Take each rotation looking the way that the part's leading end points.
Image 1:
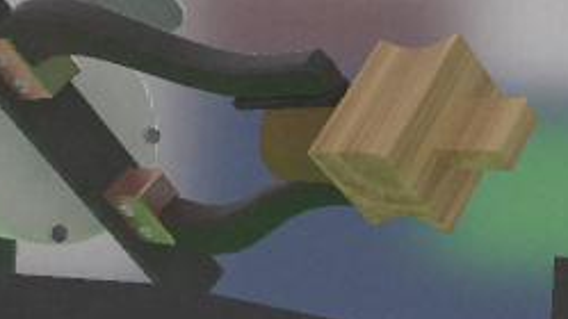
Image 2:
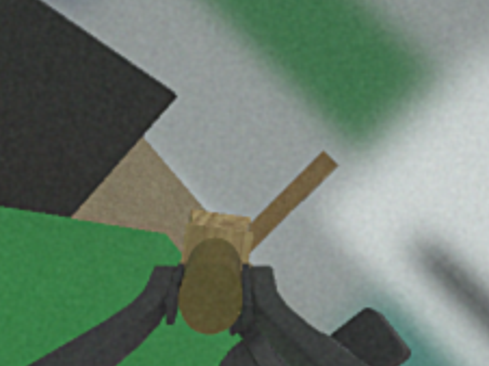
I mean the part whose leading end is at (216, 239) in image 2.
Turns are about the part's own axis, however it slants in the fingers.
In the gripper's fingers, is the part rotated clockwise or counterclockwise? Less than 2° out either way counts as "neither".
clockwise

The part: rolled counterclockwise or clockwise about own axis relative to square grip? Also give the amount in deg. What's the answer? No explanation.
clockwise, 8°
